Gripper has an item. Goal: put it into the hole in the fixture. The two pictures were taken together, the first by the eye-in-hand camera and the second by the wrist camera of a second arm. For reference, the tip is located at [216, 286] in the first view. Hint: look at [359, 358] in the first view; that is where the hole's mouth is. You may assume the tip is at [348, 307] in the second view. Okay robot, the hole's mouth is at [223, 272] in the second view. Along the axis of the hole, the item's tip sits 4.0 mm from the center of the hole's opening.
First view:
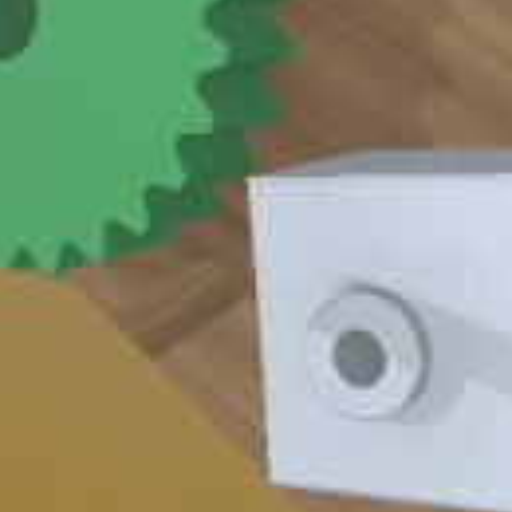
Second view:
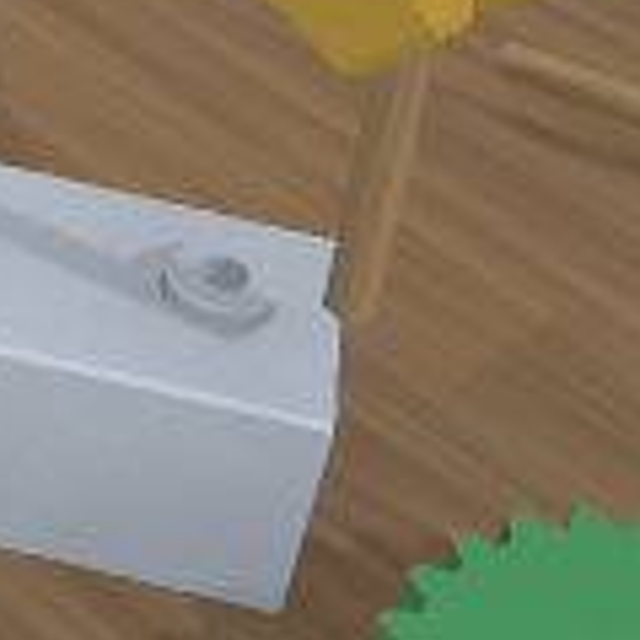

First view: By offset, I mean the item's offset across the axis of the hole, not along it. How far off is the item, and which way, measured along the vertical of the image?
9.5 mm toward the top
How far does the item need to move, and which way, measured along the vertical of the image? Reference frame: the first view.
9.5 mm toward the bottom
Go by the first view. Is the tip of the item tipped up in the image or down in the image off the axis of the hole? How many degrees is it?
6.6° up
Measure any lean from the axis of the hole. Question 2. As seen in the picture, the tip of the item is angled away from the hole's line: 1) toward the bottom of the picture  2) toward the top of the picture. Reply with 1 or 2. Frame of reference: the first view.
2
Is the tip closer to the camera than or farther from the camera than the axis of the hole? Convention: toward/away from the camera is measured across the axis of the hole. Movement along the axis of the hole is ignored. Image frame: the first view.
Farther
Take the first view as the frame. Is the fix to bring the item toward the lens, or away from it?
Toward the lens, 7.4 mm.
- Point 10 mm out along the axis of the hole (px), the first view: [297, 389]
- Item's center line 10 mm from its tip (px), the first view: [150, 326]
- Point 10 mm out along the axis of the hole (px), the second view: [247, 181]
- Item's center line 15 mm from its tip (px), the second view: [384, 152]
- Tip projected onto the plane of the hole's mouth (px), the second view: [337, 343]
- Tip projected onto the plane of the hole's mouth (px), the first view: [242, 277]
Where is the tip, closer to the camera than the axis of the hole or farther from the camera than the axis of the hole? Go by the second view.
Closer
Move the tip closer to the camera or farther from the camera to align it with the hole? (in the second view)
Farther
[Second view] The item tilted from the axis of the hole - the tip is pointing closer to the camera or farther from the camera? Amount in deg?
6.0° closer
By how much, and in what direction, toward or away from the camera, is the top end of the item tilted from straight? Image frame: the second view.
6.0° away from the camera
